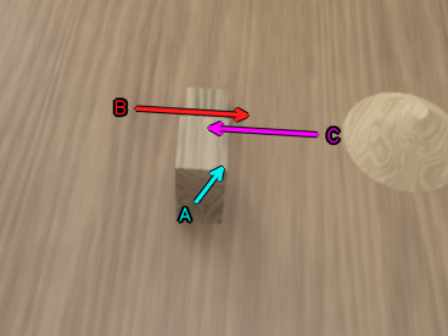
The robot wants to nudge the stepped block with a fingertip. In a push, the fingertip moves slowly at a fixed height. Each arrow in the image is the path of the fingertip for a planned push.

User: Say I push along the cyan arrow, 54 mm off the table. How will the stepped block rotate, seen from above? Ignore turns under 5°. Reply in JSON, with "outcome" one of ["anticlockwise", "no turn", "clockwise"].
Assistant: {"outcome": "anticlockwise"}
